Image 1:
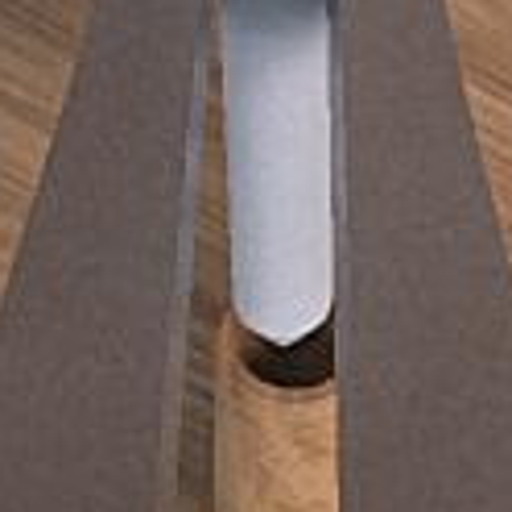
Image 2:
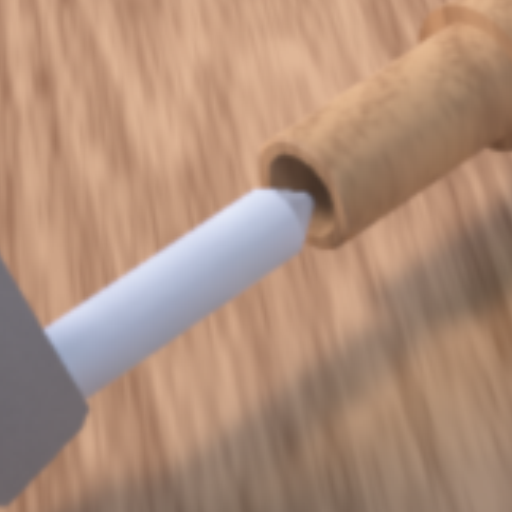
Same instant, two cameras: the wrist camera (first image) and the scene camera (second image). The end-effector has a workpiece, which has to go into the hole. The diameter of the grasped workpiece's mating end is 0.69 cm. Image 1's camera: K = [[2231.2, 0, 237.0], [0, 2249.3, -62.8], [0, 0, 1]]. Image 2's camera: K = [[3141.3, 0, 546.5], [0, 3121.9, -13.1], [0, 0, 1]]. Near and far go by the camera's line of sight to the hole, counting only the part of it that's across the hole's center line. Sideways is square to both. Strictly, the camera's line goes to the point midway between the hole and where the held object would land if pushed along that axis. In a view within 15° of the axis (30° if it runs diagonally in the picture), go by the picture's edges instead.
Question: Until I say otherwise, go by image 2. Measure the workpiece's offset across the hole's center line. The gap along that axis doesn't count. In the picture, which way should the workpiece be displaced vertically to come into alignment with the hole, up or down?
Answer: Up

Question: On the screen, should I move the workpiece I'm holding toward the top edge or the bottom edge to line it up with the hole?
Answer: top
